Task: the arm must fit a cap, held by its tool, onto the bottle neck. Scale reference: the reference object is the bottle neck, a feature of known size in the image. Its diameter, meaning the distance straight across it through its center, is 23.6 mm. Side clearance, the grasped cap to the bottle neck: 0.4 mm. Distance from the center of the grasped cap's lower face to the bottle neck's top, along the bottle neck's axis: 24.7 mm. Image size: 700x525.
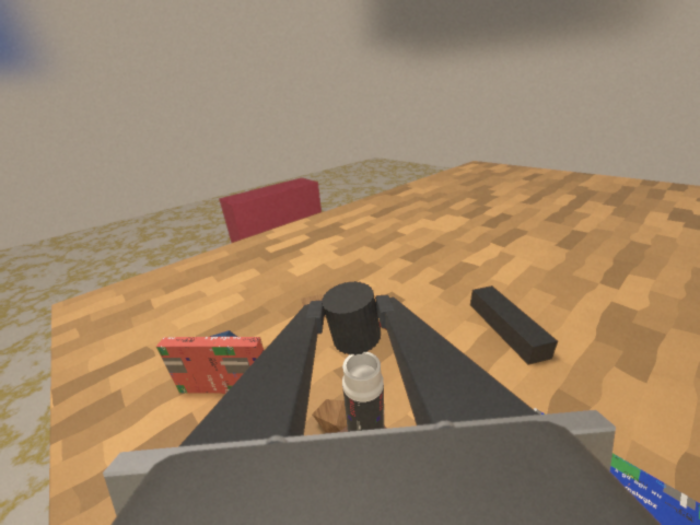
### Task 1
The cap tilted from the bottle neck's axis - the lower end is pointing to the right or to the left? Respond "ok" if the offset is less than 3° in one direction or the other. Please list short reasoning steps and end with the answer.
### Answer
Lower end at (357, 336)
20 mm back along its center line: (350, 309)
If it were straight, that would be at (355, 309)
The difference has a component of 4.4 px to the left
At about 1.82 px/mm, that's 4.4 / 1.82 = 2.4 mm
Its rear end leans asin(2.4 / 20) = 7° that way, so its lower end points to the right
=> right
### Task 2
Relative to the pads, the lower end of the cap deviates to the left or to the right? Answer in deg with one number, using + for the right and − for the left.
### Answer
7
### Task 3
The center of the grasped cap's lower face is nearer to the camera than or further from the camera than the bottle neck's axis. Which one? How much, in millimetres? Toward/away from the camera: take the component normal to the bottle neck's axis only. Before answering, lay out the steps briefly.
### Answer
Lower end at (357, 336), bottle neck at (361, 364)
Gap along the axis ≈ 24.7 mm
Pushed straight on, it lands at (359, 366)
Its miss has a component of 1.6 px nearer to the camera
Scale that way ≈ 1.26 px/mm
Offset = 1.6 / 1.26 = 1.3 mm
=> 1.3 mm nearer
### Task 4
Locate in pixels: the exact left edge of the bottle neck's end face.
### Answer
(343, 366)
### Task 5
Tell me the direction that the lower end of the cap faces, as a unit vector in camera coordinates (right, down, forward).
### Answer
[0.19, 0.86, 0.48]
